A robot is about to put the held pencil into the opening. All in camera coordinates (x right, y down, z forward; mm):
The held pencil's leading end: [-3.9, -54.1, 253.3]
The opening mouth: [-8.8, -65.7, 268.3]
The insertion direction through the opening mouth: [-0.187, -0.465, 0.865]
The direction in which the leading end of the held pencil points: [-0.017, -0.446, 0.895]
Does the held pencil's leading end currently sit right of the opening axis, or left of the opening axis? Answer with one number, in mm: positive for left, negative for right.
-1

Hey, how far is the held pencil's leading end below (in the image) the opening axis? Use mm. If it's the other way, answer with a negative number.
3

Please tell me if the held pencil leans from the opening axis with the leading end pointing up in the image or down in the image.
down

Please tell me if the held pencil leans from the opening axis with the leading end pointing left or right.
right
